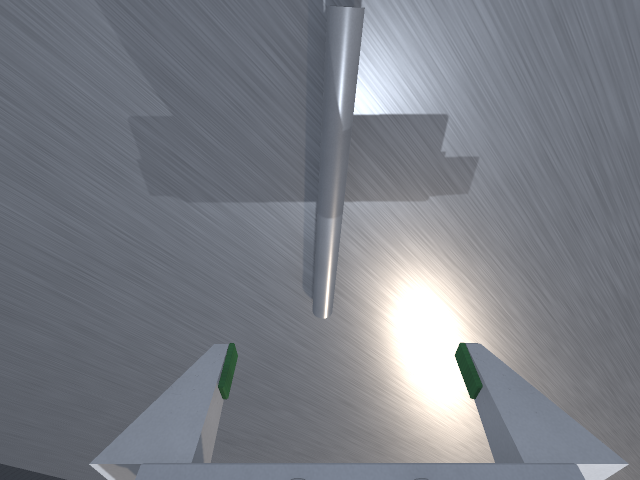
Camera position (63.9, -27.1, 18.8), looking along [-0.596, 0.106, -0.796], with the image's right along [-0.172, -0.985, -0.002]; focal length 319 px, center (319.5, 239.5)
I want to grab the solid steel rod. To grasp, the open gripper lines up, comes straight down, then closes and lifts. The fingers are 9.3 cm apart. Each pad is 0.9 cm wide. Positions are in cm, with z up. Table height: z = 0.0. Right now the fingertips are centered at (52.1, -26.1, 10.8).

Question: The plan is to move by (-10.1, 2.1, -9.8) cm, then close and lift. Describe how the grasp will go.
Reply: The fingers miss it, and close on air.
